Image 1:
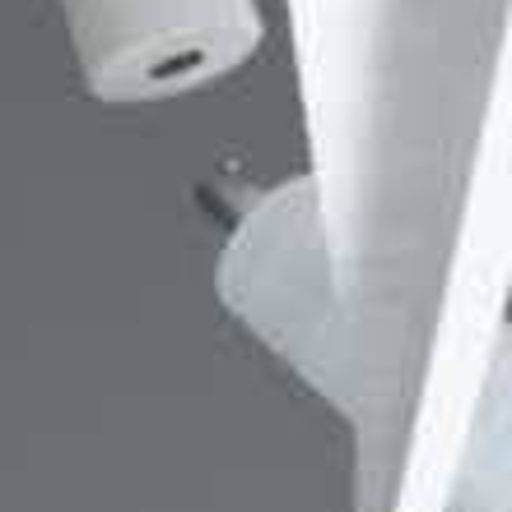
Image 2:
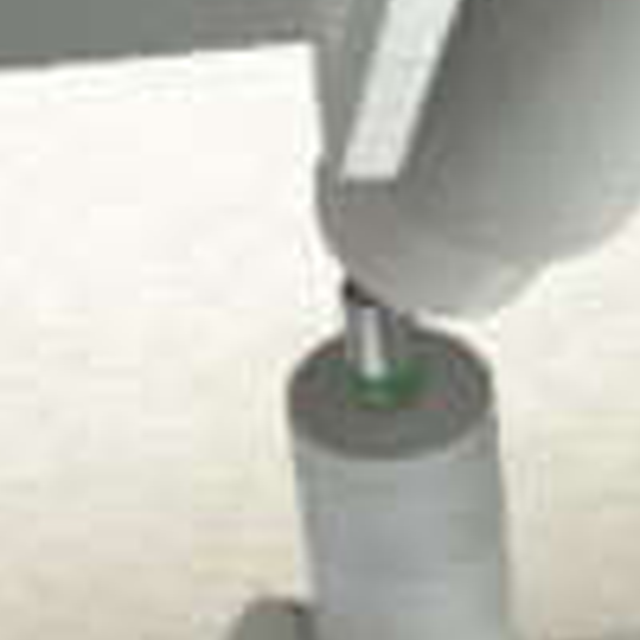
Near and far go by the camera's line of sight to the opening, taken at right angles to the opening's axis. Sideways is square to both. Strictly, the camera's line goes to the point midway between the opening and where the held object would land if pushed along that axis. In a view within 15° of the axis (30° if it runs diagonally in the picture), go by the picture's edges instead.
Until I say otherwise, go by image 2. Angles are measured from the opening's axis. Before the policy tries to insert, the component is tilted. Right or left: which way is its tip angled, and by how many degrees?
Left, 32 degrees

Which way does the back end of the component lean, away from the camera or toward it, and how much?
Toward the camera, 11 degrees.
